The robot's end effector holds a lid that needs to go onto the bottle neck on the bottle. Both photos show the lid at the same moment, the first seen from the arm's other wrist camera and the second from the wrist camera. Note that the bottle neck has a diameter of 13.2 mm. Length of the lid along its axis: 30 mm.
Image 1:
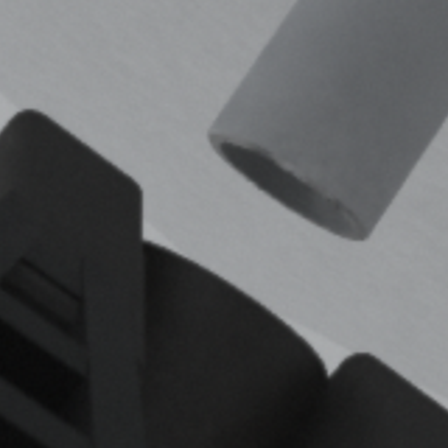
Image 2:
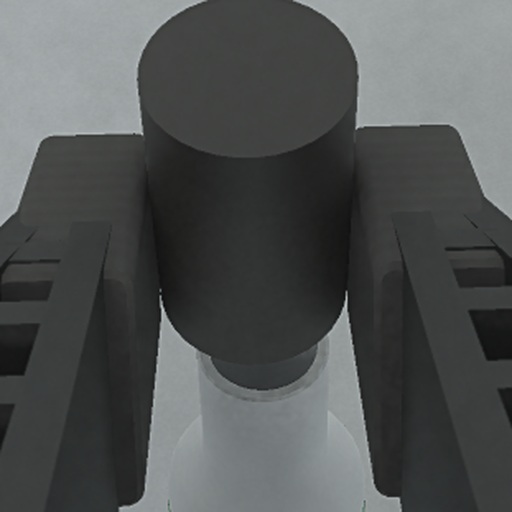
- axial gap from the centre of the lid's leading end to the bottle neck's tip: 9.3 mm
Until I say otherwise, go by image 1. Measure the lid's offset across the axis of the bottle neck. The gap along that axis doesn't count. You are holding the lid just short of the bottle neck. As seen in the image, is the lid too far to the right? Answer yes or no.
Yes
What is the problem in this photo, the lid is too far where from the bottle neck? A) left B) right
B
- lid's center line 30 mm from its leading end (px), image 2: (247, 73)
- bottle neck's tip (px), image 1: (285, 188)
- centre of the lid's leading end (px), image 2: (253, 285)
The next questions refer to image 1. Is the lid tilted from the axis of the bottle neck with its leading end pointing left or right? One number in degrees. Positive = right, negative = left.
-1.2
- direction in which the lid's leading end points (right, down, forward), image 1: [0.53, -0.81, 0.26]
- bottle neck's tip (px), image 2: (263, 344)
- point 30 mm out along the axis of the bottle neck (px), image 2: (257, 131)
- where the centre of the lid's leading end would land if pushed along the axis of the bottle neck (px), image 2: (255, 344)
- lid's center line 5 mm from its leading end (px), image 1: (178, 368)
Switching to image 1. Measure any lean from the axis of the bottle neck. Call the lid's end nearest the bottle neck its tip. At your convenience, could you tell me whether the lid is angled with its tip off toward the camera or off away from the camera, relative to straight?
Away
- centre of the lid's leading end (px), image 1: (218, 306)
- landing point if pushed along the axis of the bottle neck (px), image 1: (293, 194)
